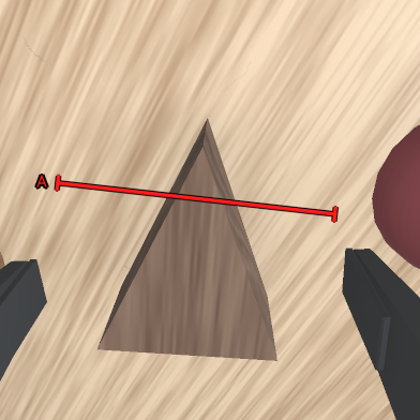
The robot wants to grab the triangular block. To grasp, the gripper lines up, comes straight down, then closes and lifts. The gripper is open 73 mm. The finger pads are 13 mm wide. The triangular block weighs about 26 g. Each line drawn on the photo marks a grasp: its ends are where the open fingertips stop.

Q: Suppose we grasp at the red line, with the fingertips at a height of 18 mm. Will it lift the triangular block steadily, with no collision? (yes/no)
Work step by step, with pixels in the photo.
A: Open fingertips: (57, 182) and (334, 214)
Way in: clear.
The fingers overlap it by 10 mm from their tips.
Width at the pads: 18 mm
Once gripped, the pads press on it about 20° from head-on.
Weight: about 26 g
Center of mass: (195, 264), 23 mm horizontally from the middle of where it's gripped
The pads can hold that.
Answer: yes
